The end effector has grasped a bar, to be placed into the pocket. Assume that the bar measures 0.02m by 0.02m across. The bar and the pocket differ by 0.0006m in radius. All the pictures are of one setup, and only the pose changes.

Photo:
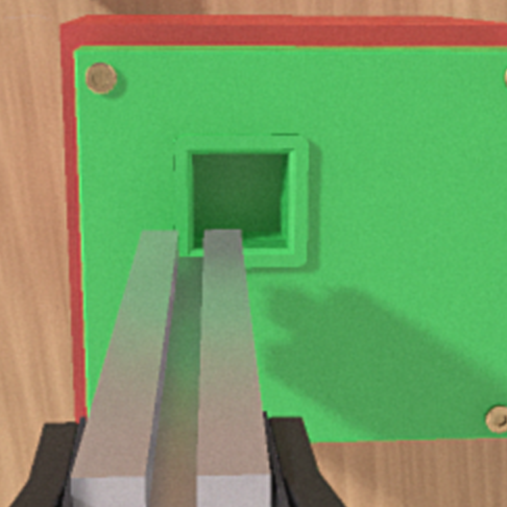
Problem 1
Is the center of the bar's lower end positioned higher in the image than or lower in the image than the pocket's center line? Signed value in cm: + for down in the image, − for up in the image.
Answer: 1.22
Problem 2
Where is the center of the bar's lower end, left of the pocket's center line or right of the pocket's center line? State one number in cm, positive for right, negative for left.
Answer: -1.14
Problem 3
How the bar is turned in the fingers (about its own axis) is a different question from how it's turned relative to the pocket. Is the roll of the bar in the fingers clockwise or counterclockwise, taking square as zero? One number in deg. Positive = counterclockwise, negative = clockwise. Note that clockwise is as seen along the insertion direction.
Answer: 0.0
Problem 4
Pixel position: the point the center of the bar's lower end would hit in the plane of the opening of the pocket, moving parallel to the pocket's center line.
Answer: [190, 258]
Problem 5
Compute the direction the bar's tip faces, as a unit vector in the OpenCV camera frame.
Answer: [-0.05, -0.25, 0.97]
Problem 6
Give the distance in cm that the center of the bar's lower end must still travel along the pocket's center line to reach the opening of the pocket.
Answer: Unclear from nearly end-on: probably 0.50 to 3.20 cm. A side view would help.

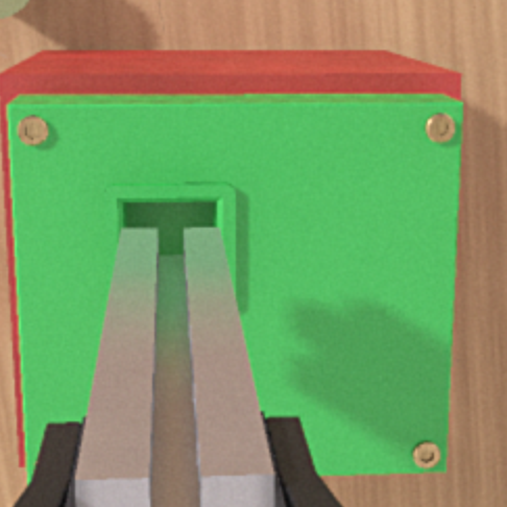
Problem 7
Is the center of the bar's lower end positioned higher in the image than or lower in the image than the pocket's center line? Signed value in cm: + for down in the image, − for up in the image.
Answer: 0.00
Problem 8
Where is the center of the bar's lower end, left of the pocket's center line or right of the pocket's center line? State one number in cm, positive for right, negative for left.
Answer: 0.00
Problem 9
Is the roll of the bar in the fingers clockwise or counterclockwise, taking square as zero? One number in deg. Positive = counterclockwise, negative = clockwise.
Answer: 0.0
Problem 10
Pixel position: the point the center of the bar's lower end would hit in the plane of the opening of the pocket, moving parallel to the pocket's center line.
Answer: [171, 249]
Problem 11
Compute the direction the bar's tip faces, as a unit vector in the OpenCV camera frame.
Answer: [-0.08, -0.26, 0.96]
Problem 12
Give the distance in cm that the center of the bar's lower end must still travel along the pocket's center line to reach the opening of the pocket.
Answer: Unclear from nearly end-on: probably 1.20 to 4.00 cm. A side view would help.

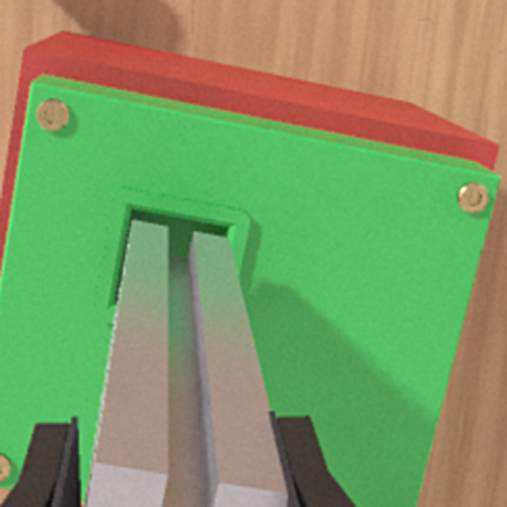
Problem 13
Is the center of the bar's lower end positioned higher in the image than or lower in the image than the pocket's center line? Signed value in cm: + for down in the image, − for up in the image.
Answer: -0.04
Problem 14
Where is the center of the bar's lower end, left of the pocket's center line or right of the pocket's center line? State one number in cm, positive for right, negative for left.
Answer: 0.00
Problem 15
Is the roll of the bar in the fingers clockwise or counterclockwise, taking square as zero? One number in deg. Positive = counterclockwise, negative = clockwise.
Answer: -11.6
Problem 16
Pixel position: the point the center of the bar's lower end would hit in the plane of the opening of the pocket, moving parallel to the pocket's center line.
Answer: [171, 265]
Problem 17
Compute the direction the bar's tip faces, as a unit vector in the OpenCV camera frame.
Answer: [-0.08, -0.26, 0.96]
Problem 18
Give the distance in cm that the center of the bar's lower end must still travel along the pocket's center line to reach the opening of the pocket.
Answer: Unclear from nearly end-on: probably 0.00 to 2.30 cm. A side view would help.

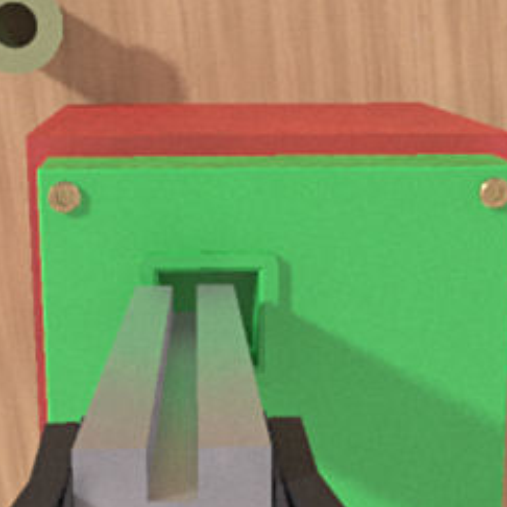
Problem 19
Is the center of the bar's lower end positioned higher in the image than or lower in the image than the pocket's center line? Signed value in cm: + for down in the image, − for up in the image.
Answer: 0.07
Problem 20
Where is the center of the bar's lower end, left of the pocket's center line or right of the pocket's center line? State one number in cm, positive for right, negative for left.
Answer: -0.52
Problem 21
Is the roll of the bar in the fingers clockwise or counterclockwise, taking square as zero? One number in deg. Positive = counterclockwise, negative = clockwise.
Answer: -0.1
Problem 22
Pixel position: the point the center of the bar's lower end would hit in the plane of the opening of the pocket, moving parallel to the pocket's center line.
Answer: [185, 325]
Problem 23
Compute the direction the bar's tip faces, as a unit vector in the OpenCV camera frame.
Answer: [-0.06, -0.14, 0.99]
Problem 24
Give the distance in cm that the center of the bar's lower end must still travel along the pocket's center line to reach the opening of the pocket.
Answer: Unclear from nearly end-on: probably 0.00 to 2.00 cm. A side view would help.

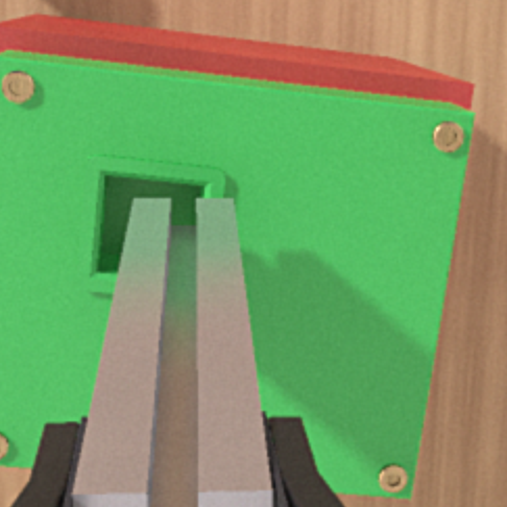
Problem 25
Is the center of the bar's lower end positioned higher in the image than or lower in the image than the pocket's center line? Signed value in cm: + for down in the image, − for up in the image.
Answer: 0.11
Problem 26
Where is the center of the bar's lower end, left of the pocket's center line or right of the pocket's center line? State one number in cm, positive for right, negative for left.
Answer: 0.70
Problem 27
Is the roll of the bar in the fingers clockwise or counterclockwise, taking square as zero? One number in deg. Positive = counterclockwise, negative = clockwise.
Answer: 0.0
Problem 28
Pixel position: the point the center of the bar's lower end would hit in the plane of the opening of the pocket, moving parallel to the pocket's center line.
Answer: [183, 235]
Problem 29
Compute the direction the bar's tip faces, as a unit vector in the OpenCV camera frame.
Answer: [-0.06, -0.32, 0.95]
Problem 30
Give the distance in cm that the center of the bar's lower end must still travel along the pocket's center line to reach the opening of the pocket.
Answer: Unclear from nearly end-on: probably 0.00 to 2.50 cm. A side view would help.

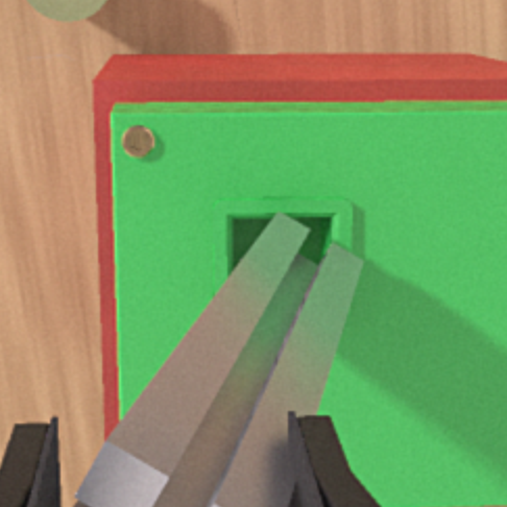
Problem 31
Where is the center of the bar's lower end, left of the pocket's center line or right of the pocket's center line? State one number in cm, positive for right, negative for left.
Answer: 0.22
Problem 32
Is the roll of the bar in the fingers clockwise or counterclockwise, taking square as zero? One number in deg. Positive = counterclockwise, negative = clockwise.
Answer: -29.0
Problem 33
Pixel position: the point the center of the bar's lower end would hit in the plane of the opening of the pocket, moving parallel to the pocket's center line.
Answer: [292, 267]
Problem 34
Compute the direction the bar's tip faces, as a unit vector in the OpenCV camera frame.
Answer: [0.15, -0.26, 0.96]
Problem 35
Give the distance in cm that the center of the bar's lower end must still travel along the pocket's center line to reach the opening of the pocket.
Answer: Unclear from nearly end-on: probably 0.00 to 2.20 cm. A side view would help.

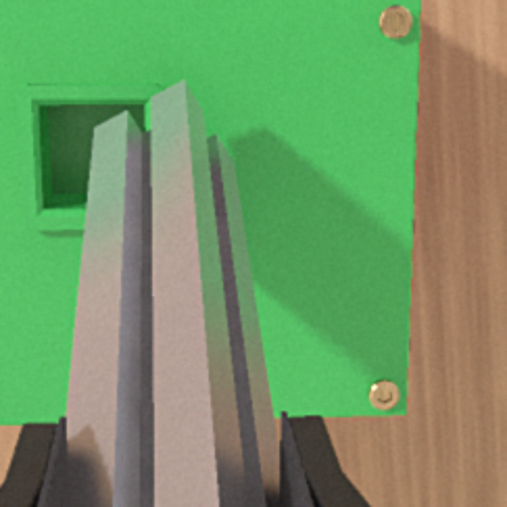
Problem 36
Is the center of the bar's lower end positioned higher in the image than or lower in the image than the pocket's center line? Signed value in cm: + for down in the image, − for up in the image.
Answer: -0.32
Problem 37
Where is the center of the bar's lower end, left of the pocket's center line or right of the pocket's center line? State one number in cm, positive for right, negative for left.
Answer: 1.45
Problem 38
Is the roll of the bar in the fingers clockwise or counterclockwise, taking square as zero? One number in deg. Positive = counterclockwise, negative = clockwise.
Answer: 28.9
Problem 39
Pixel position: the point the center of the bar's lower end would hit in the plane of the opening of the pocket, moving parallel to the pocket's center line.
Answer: [165, 141]
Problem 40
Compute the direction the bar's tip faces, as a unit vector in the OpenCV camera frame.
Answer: [-0.09, -0.51, 0.86]
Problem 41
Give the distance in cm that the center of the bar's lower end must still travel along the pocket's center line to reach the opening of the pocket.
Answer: Unclear from nearly end-on: probably 0.00 to 1.90 cm. A side view would help.

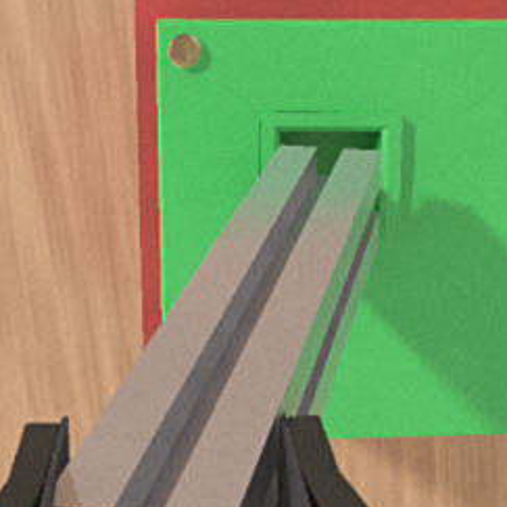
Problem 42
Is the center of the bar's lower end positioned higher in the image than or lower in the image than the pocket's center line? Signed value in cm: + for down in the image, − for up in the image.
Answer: 0.10
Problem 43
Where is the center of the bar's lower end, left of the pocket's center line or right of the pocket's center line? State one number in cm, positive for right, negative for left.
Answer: -0.15
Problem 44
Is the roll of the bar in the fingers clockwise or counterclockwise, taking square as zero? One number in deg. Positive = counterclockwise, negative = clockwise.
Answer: 1.5
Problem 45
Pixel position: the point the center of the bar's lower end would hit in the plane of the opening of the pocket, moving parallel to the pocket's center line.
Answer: [323, 188]
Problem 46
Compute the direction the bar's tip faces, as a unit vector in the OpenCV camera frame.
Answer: [0.21, -0.41, 0.89]
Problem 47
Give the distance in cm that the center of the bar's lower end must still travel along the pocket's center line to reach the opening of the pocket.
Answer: Unclear from nearly end-on: probably 0.00 to 2.30 cm. A side view would help.
